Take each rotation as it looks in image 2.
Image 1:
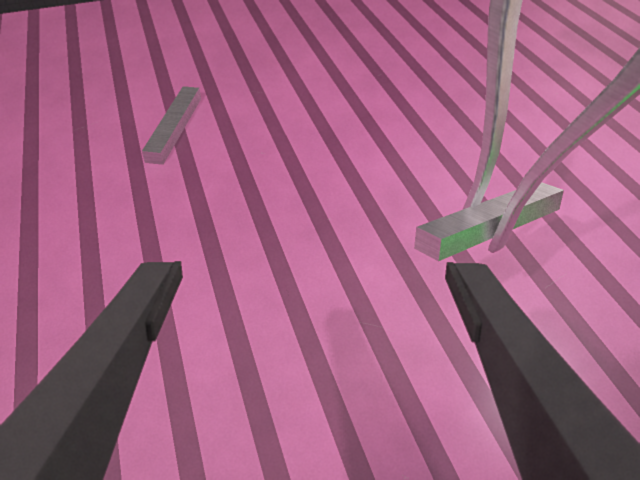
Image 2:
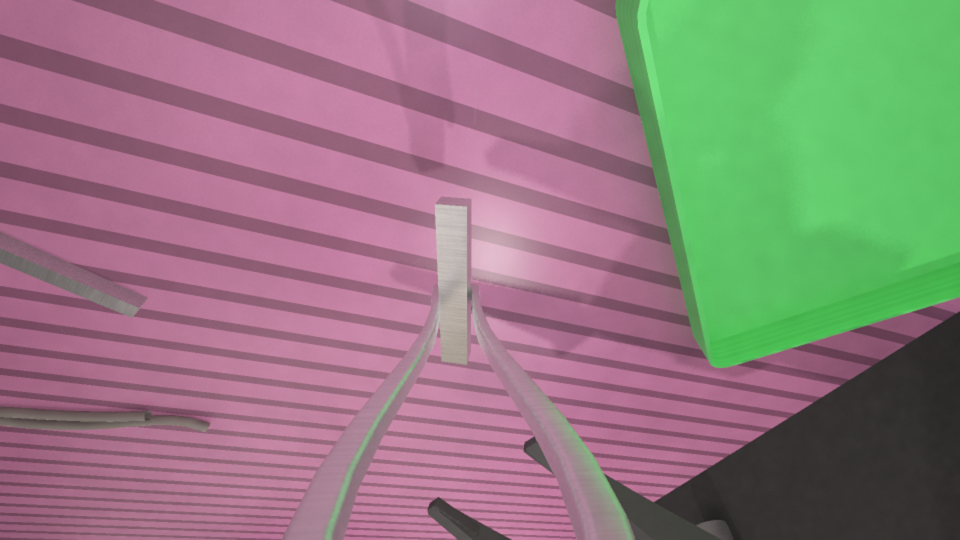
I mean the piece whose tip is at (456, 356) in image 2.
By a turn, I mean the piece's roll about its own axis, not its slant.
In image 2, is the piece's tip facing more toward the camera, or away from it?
away
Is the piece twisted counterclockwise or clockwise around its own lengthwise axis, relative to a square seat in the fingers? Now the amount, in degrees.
clockwise, 14 degrees
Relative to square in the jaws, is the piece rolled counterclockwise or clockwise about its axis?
clockwise
